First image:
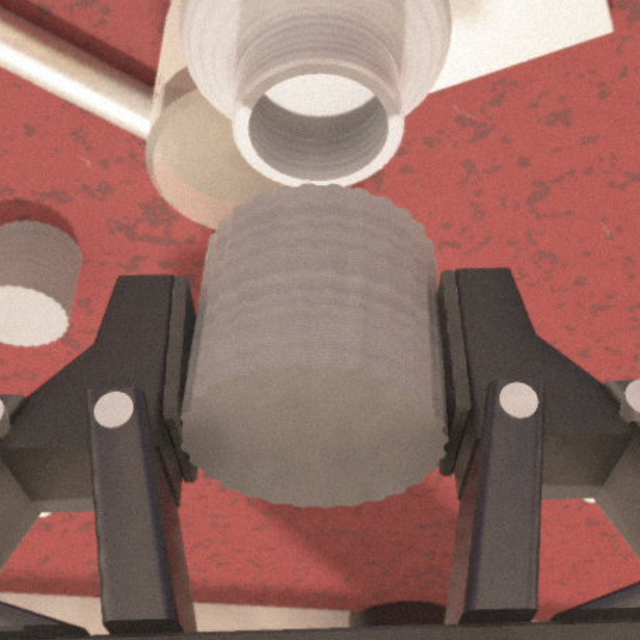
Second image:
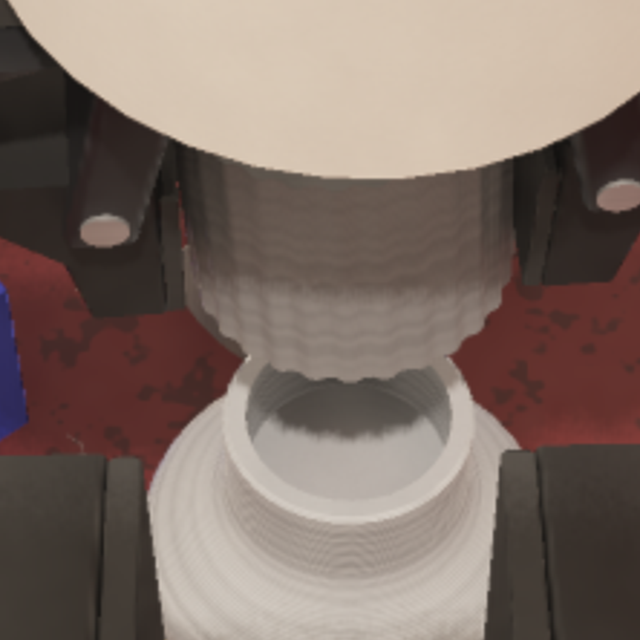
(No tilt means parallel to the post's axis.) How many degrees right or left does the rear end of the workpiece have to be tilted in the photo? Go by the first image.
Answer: 3° right.
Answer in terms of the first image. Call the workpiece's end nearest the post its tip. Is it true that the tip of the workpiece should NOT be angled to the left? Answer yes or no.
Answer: no
